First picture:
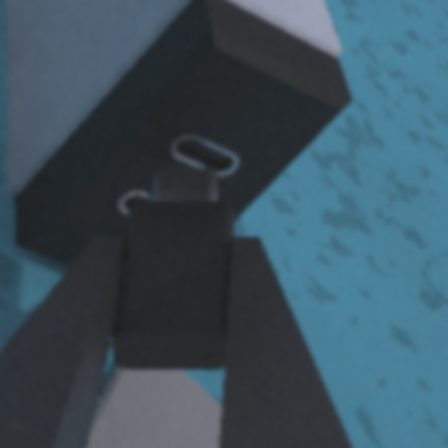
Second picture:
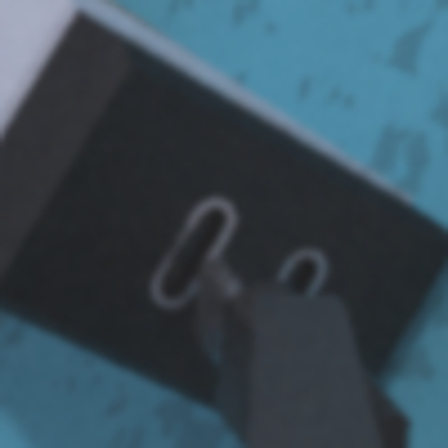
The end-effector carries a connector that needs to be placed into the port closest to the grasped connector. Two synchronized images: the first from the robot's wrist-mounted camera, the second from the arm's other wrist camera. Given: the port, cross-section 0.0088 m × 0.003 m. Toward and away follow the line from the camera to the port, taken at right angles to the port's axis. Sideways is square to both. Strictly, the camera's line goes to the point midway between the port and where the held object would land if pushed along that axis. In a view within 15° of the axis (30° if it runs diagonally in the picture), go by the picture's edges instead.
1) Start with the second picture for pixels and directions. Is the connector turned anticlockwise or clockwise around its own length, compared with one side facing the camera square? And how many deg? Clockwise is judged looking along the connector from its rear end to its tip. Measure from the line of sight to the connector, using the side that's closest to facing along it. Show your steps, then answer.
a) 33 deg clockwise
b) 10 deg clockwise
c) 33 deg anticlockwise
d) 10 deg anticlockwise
Across its tip, its midline runs from [195, 302] to [222, 293]
Square to the camera, that would run from [197, 308] to [220, 287]
So it's rolled about 33° clockwise
=> a
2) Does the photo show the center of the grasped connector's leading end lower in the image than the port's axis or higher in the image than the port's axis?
Lower
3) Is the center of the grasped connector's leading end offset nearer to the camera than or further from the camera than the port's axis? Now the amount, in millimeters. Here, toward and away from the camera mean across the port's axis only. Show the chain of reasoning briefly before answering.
The second picture: tip at [208, 298], port at [193, 253]
The first picture: tip at [184, 173], port at [205, 155]
Let g be the gap along the axis, d the offset away from the second picture's camera, and s the offset downward in the second picture
s ≈ 2.0 mm
In the second picture it looks 3.2 mm out along the axis: 0.6 g + 0.8 d - 0.01 s = 3.2
In the first picture it looks -2.9 mm across the axis (right is positive): -0.83 d - 0.56 s = -2.9
Solving: g = 2.5 mm, d = 2.1 mm
=> Further, 2.1 mm
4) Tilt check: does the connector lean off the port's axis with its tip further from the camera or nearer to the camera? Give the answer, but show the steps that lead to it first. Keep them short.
If it were straight, the connector would be seen about 38° from end-on
It's seen about 47° from end-on
Its rear end leans 47 - 38 = 9° further from the camera, so its tip points nearer to the camera
=> Nearer
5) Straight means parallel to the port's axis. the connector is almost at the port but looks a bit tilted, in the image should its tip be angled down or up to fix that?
its tip should be angled down.
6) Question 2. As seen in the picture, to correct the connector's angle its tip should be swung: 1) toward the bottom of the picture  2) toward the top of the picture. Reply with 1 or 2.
1
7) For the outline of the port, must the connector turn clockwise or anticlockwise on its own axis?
Clockwise
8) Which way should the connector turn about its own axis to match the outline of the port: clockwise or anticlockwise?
Clockwise
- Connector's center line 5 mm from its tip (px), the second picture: [238, 332]
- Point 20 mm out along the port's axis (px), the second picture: [318, 355]
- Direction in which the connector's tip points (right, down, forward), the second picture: [-0.48, -0.43, 0.76]
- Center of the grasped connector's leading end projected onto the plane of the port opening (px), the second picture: [194, 285]
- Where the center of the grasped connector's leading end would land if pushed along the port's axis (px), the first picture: [182, 158]
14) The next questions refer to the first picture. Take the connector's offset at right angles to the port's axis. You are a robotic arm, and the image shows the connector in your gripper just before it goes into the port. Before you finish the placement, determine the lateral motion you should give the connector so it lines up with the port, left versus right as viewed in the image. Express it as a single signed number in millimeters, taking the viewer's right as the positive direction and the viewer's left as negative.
+2.9 mm
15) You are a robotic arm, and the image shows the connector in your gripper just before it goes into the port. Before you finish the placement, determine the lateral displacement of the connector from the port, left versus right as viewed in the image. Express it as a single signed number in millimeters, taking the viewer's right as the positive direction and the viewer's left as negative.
-2.9 mm
